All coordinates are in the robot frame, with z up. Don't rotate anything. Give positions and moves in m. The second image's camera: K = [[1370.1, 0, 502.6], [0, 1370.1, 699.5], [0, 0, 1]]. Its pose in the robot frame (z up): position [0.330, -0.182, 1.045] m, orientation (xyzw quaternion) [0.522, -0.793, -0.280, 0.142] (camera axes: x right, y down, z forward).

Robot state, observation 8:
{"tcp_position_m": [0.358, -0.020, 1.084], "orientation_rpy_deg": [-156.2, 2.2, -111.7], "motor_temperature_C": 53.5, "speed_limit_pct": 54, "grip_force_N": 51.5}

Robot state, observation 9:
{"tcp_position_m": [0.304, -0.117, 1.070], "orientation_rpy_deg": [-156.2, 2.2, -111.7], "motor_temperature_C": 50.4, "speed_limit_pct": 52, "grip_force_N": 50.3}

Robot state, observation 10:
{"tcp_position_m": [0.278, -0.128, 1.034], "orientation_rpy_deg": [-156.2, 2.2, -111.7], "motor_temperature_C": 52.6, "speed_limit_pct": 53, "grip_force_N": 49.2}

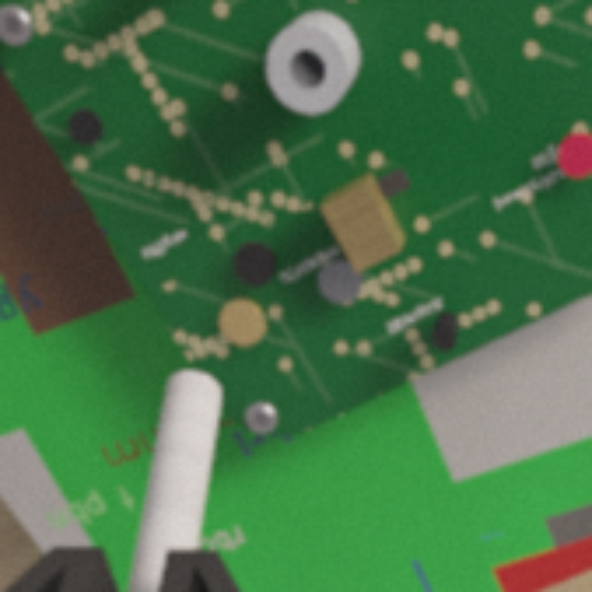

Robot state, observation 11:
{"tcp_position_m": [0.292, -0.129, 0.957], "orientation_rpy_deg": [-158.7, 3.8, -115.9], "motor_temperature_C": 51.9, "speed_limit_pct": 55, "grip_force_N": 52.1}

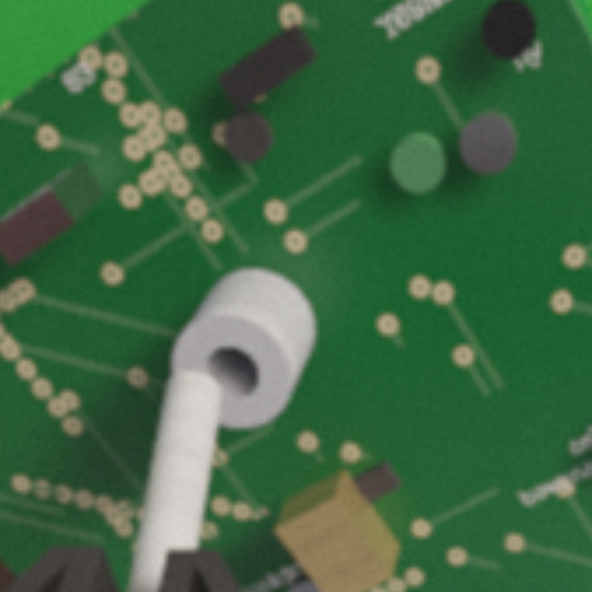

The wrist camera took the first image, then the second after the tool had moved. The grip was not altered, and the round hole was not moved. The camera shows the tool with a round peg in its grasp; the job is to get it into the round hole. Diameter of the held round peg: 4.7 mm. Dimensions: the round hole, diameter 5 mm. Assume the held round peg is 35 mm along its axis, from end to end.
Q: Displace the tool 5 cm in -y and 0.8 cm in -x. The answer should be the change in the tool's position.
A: [-0.008, -0.050, 0.000]
